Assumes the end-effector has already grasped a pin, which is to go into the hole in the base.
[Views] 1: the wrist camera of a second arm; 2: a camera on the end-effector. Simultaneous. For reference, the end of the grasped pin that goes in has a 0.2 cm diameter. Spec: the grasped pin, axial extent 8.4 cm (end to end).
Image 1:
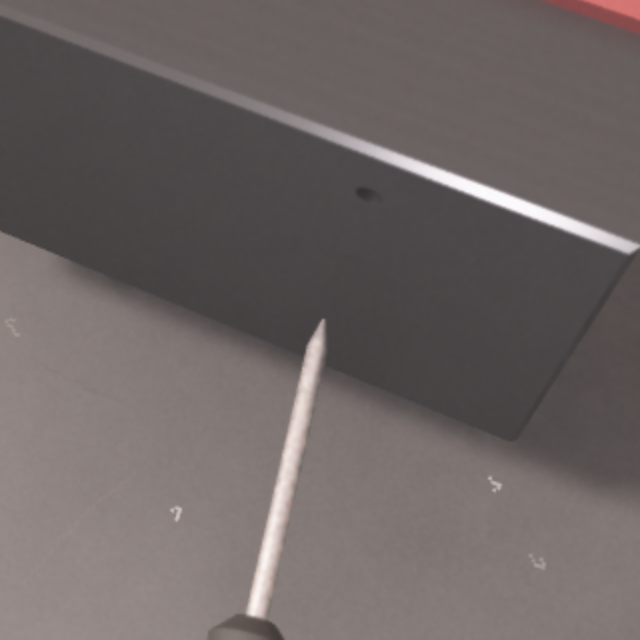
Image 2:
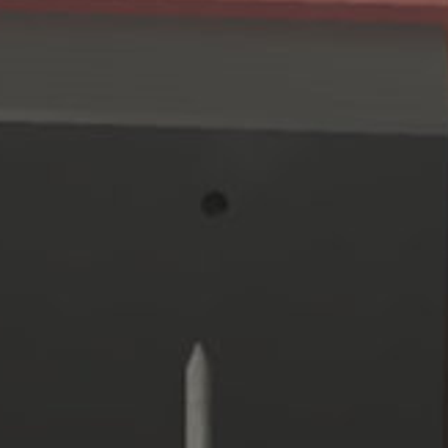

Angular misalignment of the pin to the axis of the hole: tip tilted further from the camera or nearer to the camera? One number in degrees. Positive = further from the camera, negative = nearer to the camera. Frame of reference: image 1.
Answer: 1.3

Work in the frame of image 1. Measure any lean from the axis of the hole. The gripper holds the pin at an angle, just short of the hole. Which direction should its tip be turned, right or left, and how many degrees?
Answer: Right, 8.8 degrees

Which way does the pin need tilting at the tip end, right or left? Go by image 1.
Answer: Right

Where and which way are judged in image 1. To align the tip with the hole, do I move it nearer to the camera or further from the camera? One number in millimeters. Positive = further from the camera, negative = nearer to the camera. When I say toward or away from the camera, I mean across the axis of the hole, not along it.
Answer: -5.6
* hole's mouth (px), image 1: (368, 195)
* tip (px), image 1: (323, 319)
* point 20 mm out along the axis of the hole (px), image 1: (294, 375)
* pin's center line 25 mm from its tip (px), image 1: (267, 571)
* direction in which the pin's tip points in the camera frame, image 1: [0.27, -0.84, 0.47]
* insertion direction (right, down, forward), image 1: [0.42, -0.80, 0.43]
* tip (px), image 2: (198, 345)
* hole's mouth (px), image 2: (214, 204)
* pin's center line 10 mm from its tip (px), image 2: (198, 433)
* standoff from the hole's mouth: 11.5 mm
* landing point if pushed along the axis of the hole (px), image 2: (215, 259)
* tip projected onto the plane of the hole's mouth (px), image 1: (364, 220)

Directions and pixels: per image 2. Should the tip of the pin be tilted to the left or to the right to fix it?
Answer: The tip should be tilted to the right.

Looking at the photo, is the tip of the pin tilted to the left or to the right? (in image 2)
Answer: To the left.

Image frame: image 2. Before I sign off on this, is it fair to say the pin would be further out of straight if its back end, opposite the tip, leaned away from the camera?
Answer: No

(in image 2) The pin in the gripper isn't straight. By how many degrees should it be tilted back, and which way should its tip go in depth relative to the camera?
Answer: 2.4°, tip toward the camera
